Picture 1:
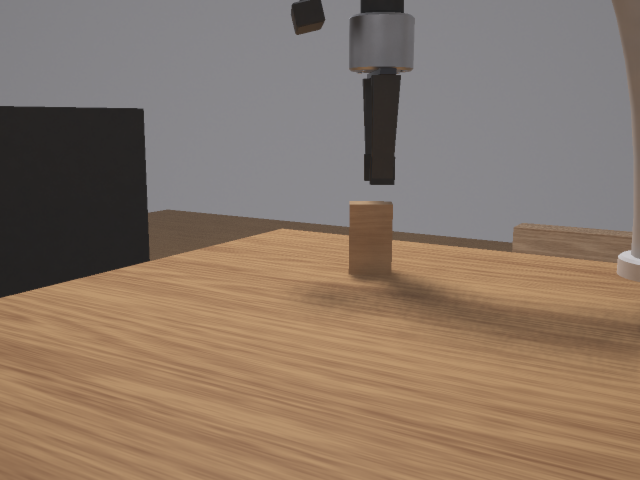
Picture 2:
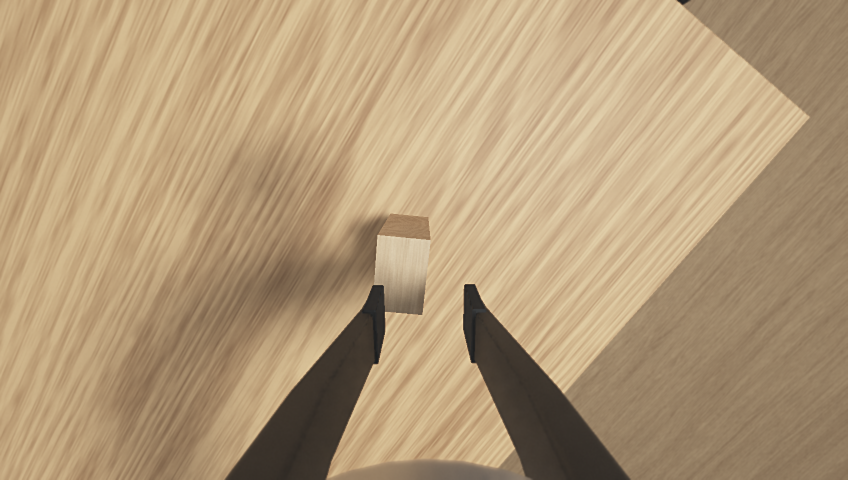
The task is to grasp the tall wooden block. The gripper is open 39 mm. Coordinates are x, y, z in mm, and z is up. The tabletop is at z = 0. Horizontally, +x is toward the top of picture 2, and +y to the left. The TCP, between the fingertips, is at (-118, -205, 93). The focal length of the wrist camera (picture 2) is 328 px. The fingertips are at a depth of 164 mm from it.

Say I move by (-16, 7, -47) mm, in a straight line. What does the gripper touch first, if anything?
The tall wooden block
